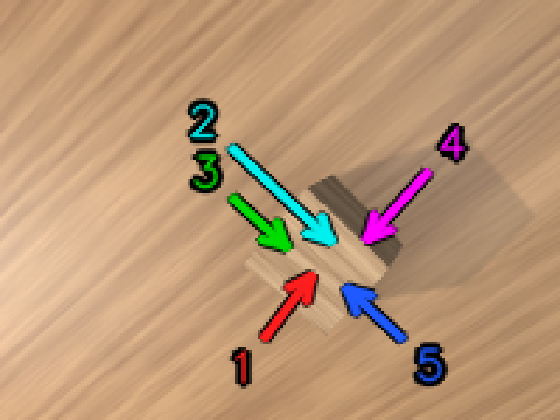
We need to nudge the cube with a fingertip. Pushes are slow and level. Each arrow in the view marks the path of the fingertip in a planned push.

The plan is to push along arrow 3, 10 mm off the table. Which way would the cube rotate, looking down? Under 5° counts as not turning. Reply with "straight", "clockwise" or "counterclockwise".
counterclockwise
